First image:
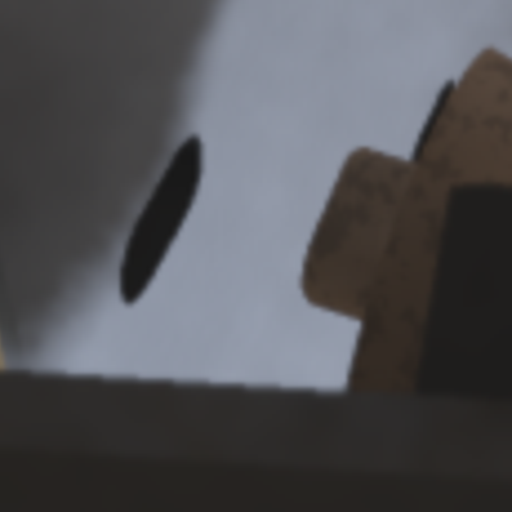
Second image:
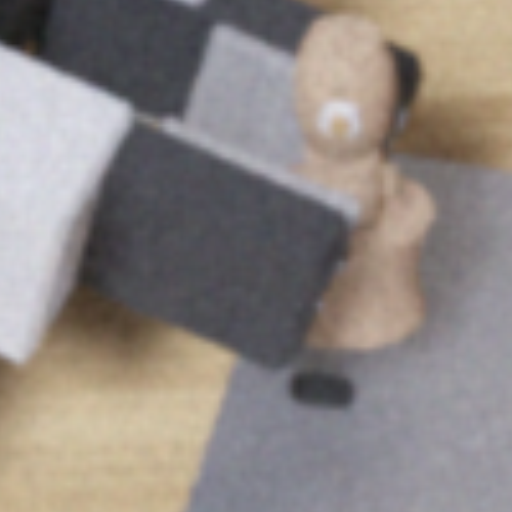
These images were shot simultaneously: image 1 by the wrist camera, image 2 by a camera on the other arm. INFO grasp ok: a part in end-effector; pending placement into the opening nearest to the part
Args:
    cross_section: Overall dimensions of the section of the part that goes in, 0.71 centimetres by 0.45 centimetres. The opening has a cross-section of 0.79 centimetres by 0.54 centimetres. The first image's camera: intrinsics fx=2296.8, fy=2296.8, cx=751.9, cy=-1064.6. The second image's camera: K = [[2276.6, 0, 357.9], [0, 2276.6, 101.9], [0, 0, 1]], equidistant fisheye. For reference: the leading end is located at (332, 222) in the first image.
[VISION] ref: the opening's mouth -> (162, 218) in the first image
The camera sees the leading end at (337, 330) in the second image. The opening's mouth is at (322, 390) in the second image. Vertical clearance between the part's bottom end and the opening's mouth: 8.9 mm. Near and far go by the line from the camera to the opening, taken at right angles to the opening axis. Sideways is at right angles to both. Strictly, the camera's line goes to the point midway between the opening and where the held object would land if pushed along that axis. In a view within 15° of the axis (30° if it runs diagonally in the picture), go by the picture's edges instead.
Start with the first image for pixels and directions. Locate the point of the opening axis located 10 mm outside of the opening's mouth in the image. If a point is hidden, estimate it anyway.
(342, 279)

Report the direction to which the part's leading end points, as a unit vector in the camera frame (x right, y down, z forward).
[-0.96, -0.15, 0.24]

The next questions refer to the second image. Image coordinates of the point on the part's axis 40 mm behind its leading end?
(345, 74)

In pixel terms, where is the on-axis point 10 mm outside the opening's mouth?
(321, 334)

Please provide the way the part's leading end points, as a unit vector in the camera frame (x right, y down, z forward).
[-0.02, 0.73, 0.69]

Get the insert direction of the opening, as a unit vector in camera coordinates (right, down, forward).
[-0.01, 0.73, 0.68]

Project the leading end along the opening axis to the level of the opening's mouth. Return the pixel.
(337, 380)

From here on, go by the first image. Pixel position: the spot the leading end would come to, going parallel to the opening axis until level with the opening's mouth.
(173, 169)

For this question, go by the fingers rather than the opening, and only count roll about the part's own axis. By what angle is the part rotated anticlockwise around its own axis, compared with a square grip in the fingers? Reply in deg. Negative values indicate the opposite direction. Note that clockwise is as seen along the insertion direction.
14

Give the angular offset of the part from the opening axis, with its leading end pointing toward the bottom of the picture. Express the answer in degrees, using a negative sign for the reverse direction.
1

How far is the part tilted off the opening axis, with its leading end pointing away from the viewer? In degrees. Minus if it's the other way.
-1

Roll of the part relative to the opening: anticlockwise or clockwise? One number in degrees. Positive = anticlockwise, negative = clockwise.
8

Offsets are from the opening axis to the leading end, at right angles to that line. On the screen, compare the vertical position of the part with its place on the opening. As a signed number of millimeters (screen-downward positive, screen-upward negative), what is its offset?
-2.2 mm

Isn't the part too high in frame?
Yes
